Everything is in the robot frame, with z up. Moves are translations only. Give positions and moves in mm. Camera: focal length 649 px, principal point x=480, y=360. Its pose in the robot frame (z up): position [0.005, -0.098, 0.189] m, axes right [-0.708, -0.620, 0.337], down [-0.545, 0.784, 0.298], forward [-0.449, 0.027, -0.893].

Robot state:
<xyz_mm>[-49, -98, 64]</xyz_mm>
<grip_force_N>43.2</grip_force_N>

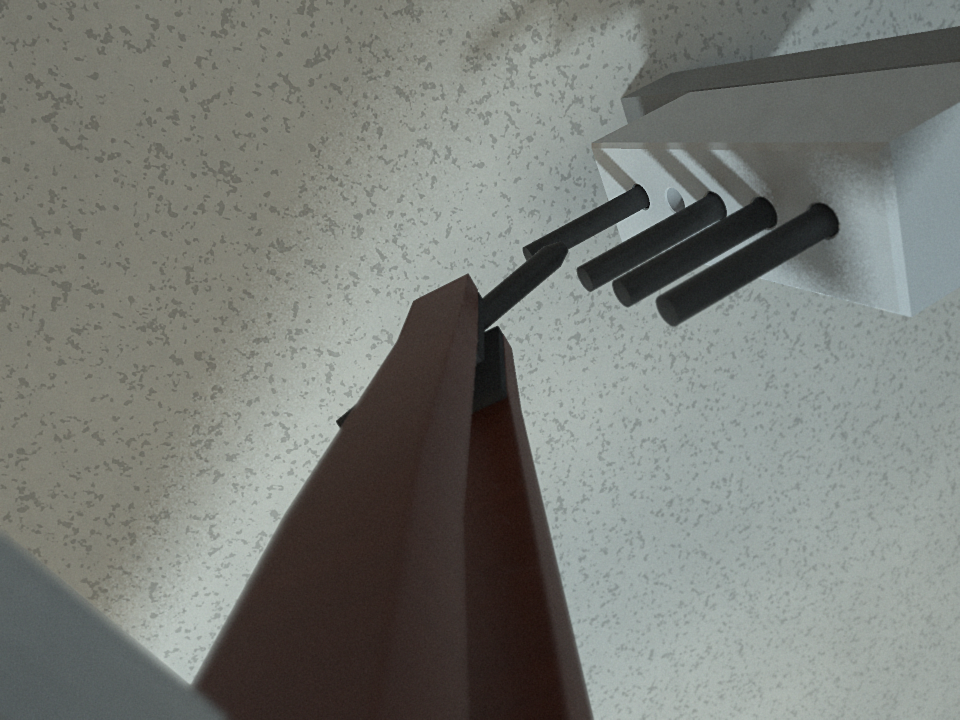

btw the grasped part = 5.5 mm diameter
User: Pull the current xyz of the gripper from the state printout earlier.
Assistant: [-49, -98, 64]
